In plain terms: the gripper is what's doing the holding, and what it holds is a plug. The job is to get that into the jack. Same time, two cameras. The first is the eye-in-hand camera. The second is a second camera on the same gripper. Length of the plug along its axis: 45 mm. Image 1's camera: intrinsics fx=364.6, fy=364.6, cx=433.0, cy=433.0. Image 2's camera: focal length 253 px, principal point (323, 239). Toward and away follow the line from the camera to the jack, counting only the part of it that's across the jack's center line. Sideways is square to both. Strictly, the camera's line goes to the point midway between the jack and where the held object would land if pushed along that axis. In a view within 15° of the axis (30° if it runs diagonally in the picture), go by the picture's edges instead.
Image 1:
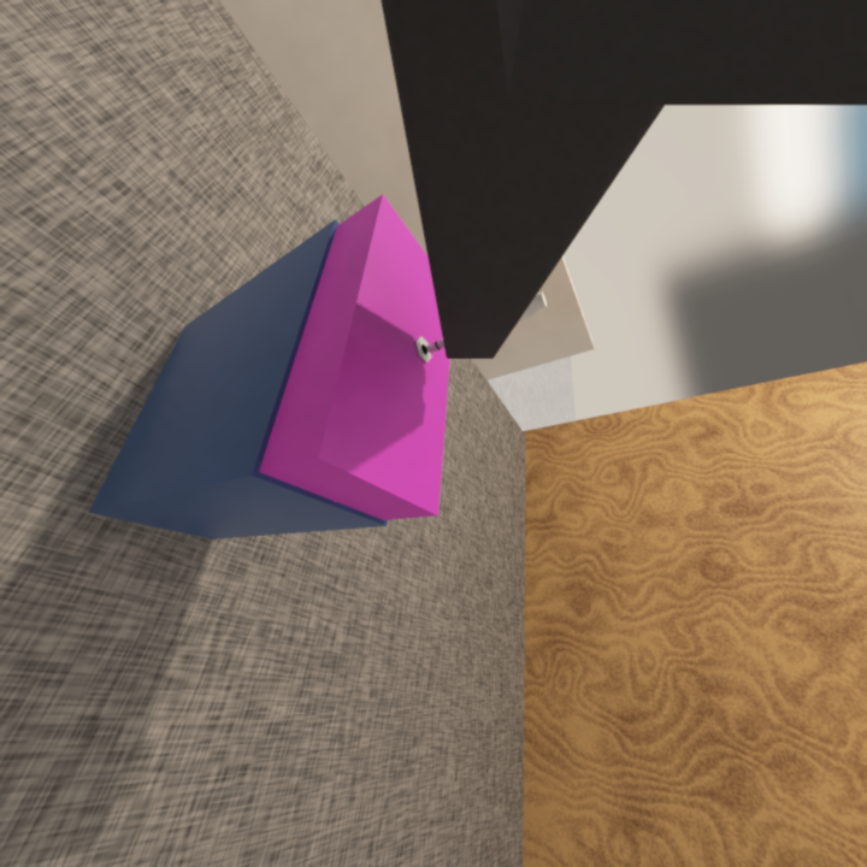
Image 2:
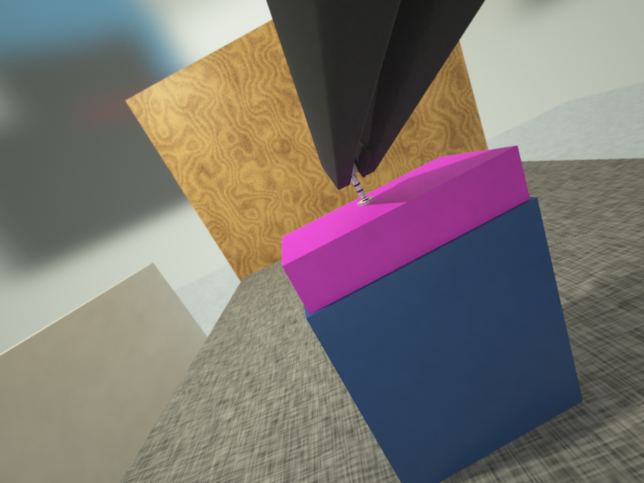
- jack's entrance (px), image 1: (424, 349)
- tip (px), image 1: (428, 349)
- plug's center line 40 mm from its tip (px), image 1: (529, 305)
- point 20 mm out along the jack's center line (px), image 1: (471, 331)
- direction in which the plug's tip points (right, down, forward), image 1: [-0.84, 0.25, 0.48]
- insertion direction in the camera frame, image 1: [-0.83, 0.19, 0.52]
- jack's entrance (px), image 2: (365, 200)
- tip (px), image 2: (363, 198)
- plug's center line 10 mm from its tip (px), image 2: (355, 181)
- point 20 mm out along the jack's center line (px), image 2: (350, 164)
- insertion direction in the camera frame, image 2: [0.43, 0.86, 0.27]
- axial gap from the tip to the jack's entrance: 1.1 mm
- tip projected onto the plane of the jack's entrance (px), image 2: (364, 199)
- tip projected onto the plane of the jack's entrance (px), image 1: (425, 350)

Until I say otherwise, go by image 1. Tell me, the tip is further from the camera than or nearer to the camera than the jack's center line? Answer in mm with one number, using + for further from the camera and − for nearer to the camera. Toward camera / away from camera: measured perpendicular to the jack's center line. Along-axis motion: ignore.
0.7

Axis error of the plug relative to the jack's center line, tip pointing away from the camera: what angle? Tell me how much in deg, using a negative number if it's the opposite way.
-3

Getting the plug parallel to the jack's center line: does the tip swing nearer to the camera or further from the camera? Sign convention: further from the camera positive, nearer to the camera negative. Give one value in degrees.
3

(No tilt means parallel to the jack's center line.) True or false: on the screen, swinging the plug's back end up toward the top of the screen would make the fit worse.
True

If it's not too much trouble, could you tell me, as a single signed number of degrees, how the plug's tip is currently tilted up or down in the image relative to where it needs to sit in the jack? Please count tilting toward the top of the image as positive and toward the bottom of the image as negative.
-3°

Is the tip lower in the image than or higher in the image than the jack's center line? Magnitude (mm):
lower, 0.6 mm

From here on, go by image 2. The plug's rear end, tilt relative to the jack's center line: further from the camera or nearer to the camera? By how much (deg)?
nearer, 1 degree
